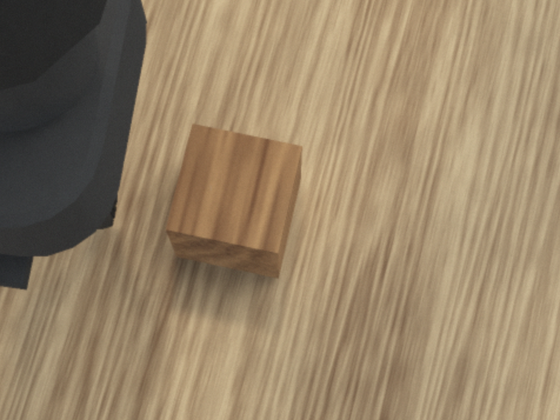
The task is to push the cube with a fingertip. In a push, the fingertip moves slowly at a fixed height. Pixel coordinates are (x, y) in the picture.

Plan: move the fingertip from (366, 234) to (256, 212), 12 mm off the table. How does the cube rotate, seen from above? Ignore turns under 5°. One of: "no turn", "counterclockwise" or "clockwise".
no turn
